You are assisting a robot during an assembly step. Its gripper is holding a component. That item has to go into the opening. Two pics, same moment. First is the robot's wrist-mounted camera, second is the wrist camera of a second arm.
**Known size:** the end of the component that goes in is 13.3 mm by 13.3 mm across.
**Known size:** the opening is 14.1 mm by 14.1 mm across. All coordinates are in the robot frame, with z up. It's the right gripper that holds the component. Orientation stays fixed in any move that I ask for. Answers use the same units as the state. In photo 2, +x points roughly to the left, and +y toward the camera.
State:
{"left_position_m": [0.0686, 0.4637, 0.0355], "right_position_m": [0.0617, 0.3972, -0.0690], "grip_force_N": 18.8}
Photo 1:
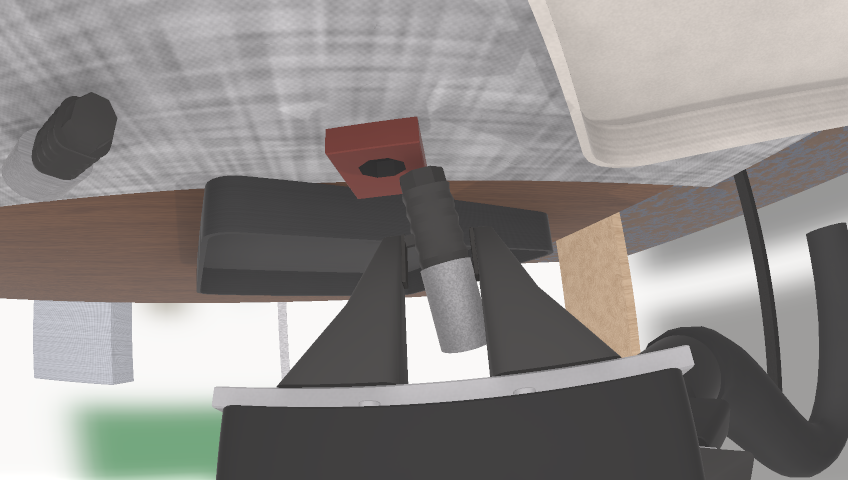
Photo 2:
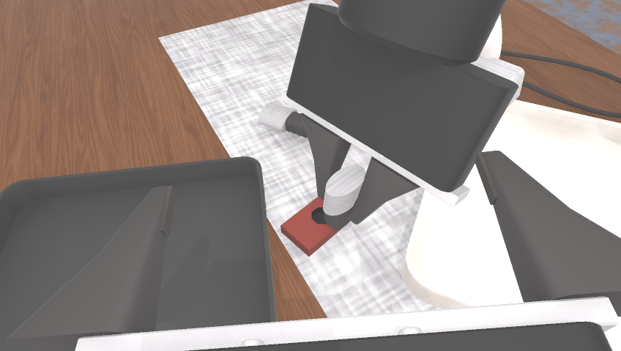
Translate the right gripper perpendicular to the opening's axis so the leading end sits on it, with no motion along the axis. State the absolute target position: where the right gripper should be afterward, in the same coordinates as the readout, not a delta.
[0.0722, 0.3914, -0.0690]
